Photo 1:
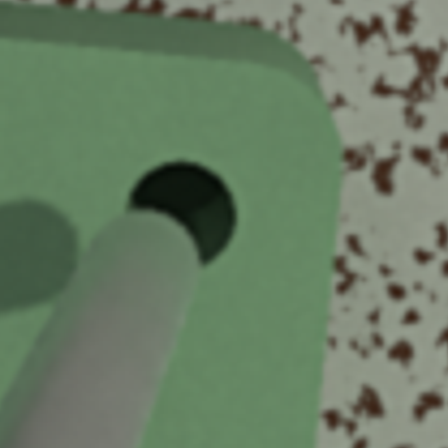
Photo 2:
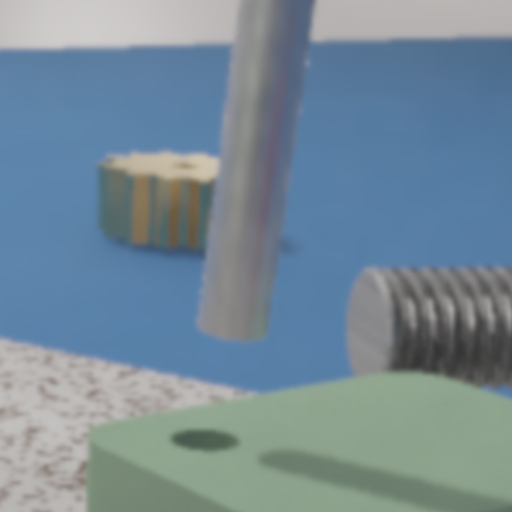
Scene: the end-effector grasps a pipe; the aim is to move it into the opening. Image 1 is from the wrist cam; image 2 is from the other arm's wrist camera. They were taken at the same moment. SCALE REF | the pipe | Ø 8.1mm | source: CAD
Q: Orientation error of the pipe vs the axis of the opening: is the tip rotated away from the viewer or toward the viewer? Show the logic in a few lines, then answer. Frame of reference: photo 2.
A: If it were straight, the pipe would be seen about 76° from end-on
It's seen about 73° from end-on
Its rear end leans 76 - 73 = 3° toward the viewer, so its tip points away from the viewer
Answer: away

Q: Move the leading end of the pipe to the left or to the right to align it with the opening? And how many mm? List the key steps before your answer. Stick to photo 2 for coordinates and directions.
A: Tip at (232, 329), opening at (205, 440)
Gap along the axis ≈ 13.8 mm
Pushed straight in, it lands at (226, 444)
Its miss has a component of 21.6 px to the right
Scale that way ≈ 8.46 px/mm
Offset = 21.6 / 8.46 = 2.6 mm
Answer: 2.6 mm left

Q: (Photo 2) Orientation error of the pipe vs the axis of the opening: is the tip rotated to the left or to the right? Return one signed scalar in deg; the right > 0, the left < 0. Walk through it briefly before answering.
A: Tip at (232, 329)
30 mm back along its center line: (268, 62)
If it were straight, that would be at (245, 58)
The difference has a component of 23.4 px to the right
At about 9.28 px/mm, that's 23.4 / 9.28 = 2.5 mm
Its rear end leans asin(2.5 / 30) = 5° that way, so its tip points to the left
Answer: -5

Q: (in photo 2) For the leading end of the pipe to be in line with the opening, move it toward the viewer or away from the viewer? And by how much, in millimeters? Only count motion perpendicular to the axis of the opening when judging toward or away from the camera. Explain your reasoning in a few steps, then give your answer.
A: Tip at (232, 329), opening at (205, 440)
Gap along the axis ≈ 13.8 mm
Pushed straight in, it lands at (226, 444)
Its miss has a component of 3.2 px toward the viewer
Scale that way ≈ 2.57 px/mm
Offset = 3.2 / 2.57 = 1.2 mm
Answer: 1.2 mm away
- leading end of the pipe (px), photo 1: (142, 267)
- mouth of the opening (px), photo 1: (180, 216)
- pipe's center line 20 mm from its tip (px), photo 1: (108, 342)
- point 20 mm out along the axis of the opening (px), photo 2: (212, 272)
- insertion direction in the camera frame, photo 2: [-0.05, 0.93, 0.37]
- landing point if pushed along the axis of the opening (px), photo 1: (145, 228)
